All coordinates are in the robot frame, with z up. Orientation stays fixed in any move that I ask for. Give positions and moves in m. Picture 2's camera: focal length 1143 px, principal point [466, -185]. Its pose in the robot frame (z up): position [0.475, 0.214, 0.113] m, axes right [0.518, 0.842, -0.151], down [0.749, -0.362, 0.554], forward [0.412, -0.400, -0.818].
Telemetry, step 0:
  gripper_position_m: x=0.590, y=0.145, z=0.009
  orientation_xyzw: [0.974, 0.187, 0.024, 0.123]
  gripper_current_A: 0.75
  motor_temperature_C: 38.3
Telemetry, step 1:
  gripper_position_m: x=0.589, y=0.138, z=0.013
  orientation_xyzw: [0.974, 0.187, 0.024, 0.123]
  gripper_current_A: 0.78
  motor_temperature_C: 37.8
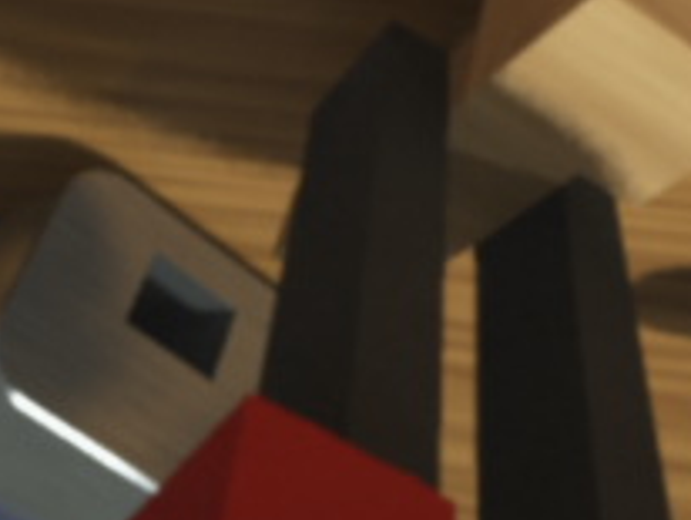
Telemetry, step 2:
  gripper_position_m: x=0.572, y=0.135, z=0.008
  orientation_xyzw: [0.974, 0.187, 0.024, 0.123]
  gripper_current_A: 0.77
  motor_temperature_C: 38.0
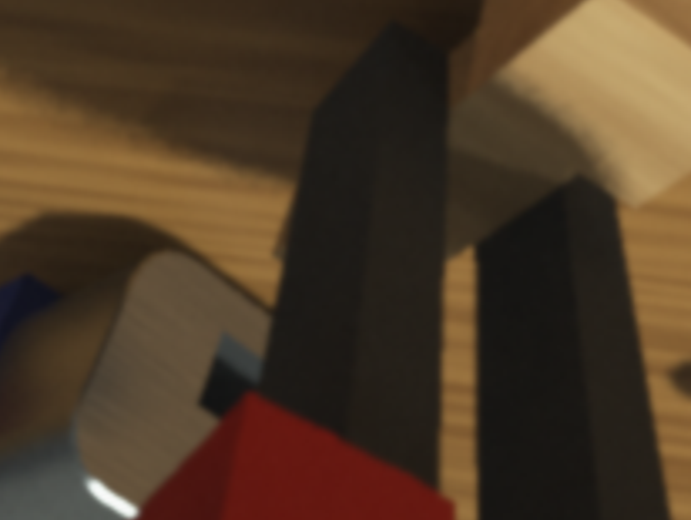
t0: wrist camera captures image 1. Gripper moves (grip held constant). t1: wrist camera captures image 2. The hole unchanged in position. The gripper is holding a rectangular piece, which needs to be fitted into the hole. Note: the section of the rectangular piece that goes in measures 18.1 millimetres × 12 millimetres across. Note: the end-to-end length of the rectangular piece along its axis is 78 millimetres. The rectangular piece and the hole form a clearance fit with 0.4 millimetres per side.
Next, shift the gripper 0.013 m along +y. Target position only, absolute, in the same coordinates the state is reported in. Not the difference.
x=0.572, y=0.148, z=0.008

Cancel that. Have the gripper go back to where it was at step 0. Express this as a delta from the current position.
x=0.018, y=0.010, z=0.001
